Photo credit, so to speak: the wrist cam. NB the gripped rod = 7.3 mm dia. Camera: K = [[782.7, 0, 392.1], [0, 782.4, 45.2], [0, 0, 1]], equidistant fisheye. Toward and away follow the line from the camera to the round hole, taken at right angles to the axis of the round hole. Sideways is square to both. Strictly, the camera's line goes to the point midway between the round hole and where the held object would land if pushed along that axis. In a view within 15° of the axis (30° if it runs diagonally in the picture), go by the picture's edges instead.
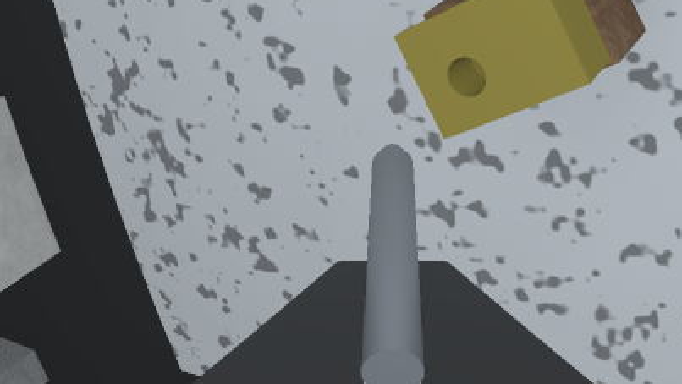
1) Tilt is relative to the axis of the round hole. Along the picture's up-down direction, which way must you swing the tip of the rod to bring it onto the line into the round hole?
Downward

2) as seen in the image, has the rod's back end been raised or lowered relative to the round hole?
it's been lowered.

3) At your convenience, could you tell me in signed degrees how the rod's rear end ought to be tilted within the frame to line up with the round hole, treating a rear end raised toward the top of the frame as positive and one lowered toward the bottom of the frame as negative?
+20°

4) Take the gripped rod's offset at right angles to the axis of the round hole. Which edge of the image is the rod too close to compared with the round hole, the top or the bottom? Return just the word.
bottom

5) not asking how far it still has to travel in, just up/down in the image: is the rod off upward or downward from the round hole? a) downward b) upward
a

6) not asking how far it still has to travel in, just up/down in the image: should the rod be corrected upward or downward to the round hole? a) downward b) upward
b

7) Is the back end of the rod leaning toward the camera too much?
Yes

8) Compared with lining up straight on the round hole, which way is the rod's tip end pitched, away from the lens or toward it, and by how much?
Away from the lens, 22°

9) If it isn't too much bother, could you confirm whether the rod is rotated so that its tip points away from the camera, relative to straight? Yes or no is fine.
Yes

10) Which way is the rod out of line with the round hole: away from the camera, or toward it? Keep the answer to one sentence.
It is out of line away from the camera.
